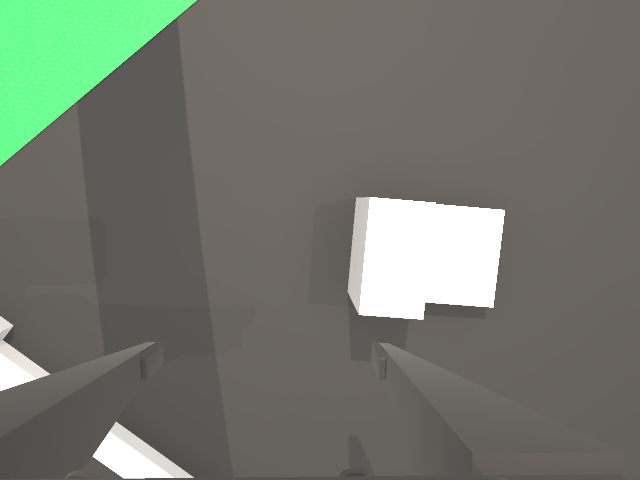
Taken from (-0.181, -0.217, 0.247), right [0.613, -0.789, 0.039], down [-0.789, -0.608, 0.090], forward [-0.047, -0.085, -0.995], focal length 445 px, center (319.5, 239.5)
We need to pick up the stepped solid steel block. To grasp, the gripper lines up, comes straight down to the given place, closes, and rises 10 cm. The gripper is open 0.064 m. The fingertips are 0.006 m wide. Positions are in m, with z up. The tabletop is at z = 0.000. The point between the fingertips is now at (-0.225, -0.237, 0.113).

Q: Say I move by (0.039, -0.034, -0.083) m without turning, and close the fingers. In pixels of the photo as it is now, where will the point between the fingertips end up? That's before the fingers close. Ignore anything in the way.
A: (382, 273)

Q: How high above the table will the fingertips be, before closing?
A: 0.029 m

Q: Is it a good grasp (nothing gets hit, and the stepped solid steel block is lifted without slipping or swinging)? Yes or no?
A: Yes
